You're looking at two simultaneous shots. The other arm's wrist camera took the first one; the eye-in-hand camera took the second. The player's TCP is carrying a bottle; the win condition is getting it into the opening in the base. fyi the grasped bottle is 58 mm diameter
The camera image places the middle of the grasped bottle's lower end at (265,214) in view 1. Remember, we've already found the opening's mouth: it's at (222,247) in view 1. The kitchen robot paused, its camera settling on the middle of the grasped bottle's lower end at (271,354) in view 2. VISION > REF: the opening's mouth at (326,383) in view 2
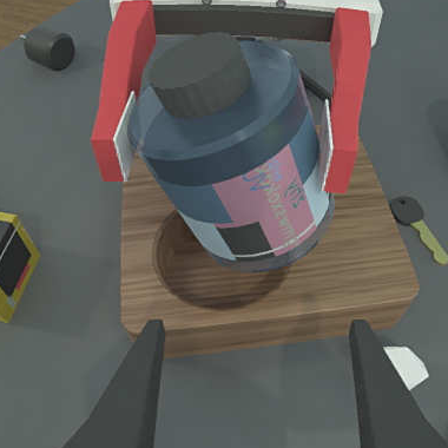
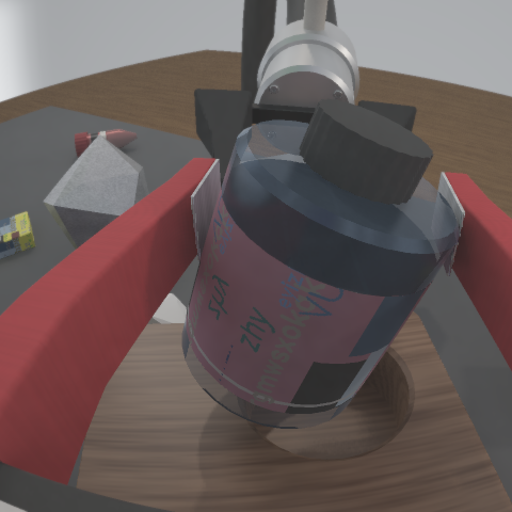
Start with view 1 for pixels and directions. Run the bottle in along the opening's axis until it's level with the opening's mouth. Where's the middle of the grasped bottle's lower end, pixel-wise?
(263,241)

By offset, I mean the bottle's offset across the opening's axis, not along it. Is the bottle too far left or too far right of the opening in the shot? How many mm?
Right, 18.3 mm

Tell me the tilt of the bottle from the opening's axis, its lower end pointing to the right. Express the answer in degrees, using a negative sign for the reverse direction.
19.1

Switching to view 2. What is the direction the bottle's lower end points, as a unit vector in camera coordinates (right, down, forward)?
[-0.40, 0.81, 0.43]

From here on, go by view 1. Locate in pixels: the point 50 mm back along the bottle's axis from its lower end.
(224,126)

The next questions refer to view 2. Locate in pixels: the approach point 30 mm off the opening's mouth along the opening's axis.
(329,323)

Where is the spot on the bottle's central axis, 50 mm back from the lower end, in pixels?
(329,227)

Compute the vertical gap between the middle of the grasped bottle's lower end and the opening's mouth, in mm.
19.3 mm

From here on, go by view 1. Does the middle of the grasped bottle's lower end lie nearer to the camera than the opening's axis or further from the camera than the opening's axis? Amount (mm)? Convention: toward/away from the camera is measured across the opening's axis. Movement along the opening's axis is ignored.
further, 3.8 mm

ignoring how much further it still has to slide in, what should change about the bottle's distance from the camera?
make it closer

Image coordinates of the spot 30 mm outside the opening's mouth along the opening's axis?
(220,203)

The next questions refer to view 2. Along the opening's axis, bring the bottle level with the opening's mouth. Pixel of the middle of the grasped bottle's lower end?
(273,390)

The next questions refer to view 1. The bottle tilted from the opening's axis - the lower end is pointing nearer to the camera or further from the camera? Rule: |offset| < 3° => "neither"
neither

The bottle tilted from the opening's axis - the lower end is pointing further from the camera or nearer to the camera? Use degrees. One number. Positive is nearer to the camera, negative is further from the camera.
-0.5
